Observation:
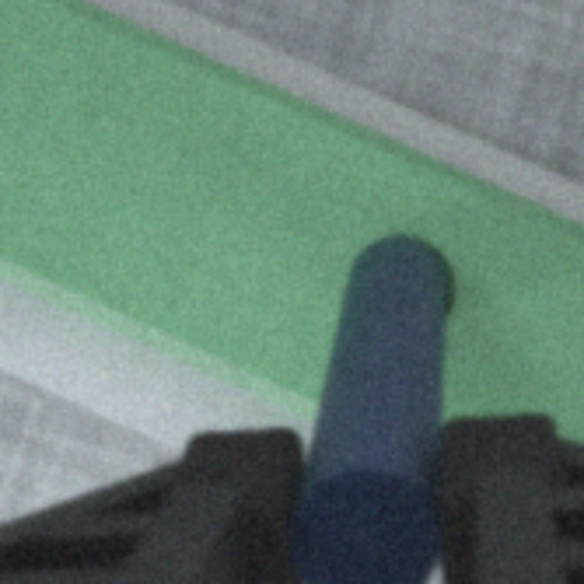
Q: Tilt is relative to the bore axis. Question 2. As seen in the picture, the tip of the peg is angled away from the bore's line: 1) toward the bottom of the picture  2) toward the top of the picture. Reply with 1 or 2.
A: 2

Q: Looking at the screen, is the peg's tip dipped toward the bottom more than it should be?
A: No

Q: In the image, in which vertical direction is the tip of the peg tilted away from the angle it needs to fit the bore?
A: Up
